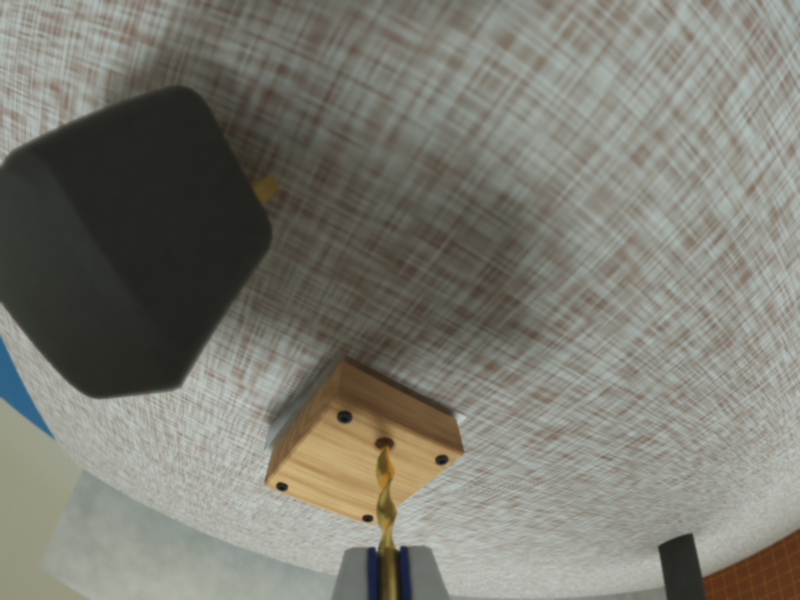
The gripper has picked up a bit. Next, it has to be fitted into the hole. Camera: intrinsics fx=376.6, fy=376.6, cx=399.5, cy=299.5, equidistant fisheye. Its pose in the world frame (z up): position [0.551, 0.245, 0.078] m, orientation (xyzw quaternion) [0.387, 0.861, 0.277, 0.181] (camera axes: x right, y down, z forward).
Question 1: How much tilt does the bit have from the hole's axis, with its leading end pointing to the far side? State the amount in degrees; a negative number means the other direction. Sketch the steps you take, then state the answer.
Leading end at (384, 451)
30 mm back along its center line: (387, 537)
If it were straight, that would be at (387, 537)
The difference has a component of 0.0 px to the near side
At about 1.73 px/mm, that's 0.0 / 1.73 = 0.0 mm
Its back end leans asin(0.0 / 30) = 0° that way
Answer: 0
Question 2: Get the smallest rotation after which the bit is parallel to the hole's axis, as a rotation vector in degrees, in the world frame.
[0, 0, 0]
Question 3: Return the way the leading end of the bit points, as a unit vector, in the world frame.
[0.25, 0.02, -0.97]
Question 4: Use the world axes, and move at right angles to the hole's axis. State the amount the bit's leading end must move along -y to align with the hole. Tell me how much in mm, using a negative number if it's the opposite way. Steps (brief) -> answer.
Move right ≈ 0.0 mm, along [-0.62, 0.77, -0.15]
Move to the far side ≈ 0.2 mm, along [0.75, 0.63, 0.20]
y: 0.0 × 0.77 + 0.2 × 0.63 = 0.1 mm
Answer: -0.1
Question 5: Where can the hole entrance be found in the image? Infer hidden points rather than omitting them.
(384, 445)
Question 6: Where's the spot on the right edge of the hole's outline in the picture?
(394, 444)
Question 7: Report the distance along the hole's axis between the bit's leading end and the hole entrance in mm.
2.7 mm
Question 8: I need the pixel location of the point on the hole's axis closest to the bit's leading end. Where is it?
(384, 451)
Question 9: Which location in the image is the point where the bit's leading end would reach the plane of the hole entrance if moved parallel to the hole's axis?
(384, 444)
